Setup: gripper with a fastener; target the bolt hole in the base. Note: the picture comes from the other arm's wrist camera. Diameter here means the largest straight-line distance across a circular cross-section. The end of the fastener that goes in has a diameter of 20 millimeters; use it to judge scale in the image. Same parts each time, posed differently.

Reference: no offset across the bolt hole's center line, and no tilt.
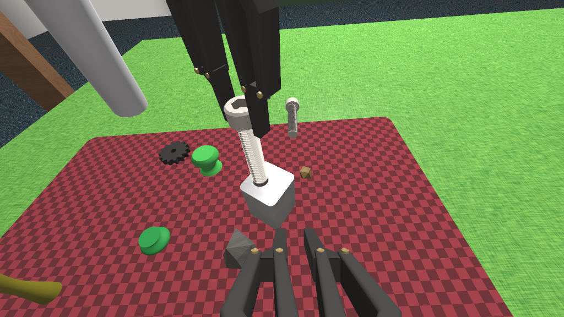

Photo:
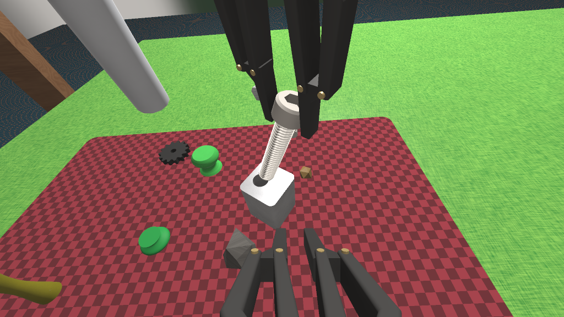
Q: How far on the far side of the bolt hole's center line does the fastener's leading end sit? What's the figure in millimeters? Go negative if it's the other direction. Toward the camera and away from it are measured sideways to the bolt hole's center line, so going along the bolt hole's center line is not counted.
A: -5.6
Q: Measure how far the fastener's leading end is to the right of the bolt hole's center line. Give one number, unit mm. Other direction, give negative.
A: 8.6
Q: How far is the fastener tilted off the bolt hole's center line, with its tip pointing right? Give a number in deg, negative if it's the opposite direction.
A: -18
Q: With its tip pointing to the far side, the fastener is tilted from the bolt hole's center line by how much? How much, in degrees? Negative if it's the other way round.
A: 8
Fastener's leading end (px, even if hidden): (266, 174)
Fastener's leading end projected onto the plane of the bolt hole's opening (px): (268, 181)
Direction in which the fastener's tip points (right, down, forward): [-0.27, 0.60, 0.75]
